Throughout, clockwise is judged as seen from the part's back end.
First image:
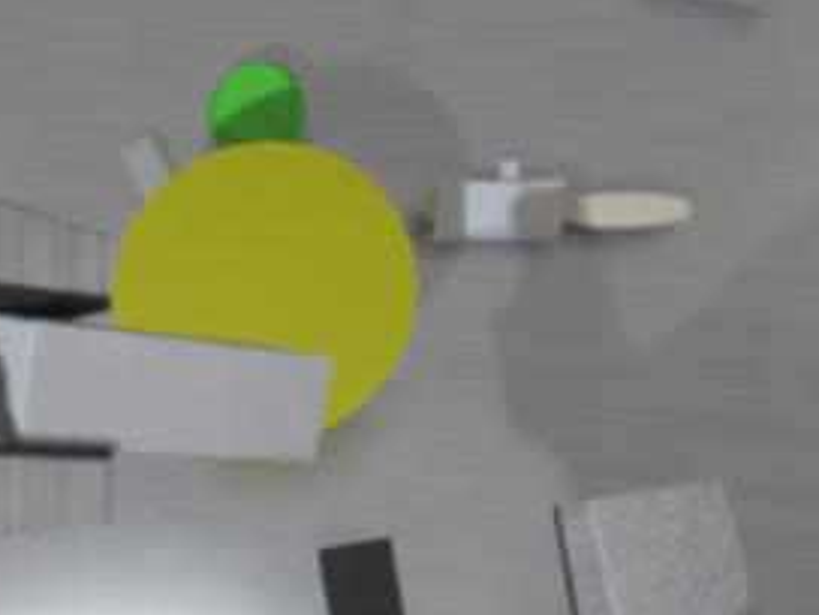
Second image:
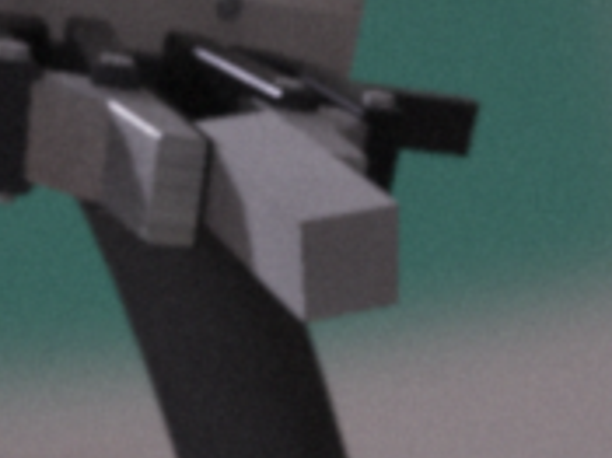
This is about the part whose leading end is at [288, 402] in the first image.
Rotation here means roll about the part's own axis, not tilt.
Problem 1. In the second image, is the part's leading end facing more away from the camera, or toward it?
Toward

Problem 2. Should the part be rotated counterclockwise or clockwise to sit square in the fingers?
Counterclockwise

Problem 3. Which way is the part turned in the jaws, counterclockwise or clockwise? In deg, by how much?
Clockwise, 14°
